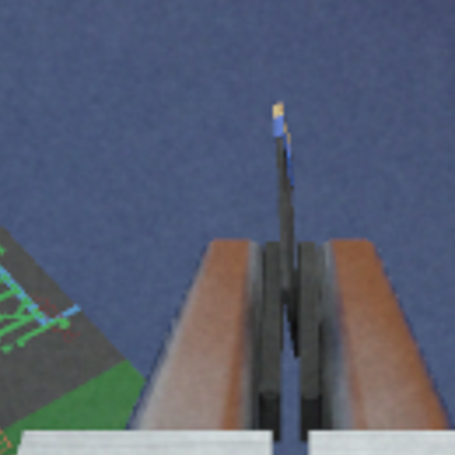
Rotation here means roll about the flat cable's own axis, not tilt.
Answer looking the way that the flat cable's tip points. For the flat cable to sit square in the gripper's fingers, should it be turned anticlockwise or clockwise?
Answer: Clockwise

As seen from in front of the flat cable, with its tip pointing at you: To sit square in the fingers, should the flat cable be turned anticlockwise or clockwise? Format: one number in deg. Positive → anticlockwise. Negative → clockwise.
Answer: 10

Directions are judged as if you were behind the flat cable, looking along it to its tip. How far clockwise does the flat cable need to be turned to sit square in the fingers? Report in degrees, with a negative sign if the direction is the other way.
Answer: 10
